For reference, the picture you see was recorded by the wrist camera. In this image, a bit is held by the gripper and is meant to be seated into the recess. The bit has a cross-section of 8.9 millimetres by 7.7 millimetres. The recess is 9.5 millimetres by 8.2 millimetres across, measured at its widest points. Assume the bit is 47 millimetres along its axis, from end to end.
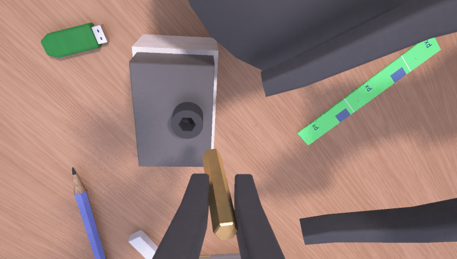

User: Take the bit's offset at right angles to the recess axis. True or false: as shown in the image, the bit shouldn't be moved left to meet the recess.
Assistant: False
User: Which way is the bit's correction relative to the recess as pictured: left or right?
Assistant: Left
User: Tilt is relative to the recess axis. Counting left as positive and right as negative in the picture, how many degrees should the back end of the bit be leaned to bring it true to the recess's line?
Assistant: 5°
